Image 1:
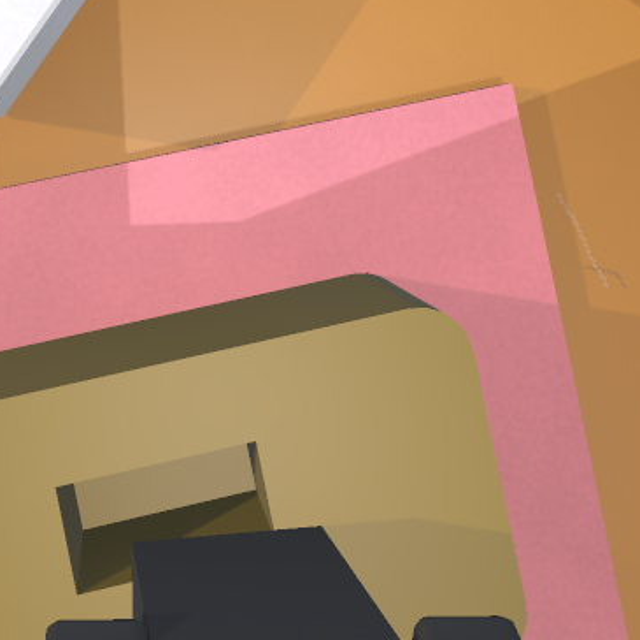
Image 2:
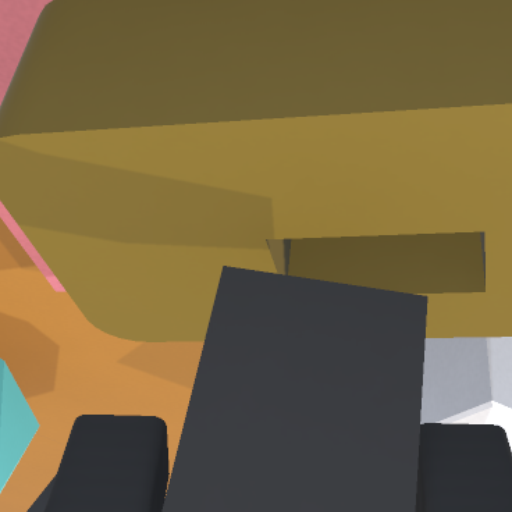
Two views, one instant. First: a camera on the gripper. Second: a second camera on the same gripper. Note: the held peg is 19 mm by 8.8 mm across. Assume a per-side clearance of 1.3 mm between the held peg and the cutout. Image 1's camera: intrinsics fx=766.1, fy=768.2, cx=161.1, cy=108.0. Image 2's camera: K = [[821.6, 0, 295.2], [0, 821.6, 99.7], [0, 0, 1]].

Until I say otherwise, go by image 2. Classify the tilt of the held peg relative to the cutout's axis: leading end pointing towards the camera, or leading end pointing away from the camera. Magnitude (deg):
Towards, 1°
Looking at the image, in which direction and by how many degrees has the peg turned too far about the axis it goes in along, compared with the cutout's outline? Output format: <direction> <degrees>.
clockwise 11
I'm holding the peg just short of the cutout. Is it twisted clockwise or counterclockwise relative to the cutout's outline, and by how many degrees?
Clockwise, 11 degrees.
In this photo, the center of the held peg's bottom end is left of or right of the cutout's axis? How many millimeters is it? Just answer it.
Left, 5.5 mm
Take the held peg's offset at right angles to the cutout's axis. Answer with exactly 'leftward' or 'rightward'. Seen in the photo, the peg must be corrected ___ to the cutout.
rightward
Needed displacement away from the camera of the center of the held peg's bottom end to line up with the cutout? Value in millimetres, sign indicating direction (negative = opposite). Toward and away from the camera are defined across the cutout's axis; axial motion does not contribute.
+3.3
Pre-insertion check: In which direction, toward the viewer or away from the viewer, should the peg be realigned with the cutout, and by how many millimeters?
Away from the viewer, 3.3 mm
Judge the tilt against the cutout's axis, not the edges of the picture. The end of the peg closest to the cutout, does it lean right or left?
It leans right.
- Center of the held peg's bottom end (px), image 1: (228, 579)
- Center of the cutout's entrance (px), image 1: (167, 517)
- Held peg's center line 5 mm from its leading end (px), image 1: (241, 611)
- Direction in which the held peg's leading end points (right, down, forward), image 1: [-0.14, 0.04, 0.99]
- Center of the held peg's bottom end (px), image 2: (322, 303)
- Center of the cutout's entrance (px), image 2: (378, 266)
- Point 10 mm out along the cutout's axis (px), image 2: (378, 357)
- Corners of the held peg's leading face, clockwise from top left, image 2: (223, 265), (427, 296), (415, 339), (227, 310)
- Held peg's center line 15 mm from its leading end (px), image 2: (298, 464)
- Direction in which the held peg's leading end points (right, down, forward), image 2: [0.16, -0.74, 0.66]
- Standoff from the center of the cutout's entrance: 6.4 mm
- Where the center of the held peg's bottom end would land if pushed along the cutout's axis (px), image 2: (325, 246)
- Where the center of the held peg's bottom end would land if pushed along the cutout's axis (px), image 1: (220, 544)
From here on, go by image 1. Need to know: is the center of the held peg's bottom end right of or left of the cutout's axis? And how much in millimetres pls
Right, 5.0 mm
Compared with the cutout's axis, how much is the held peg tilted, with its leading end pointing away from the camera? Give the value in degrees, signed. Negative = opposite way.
0
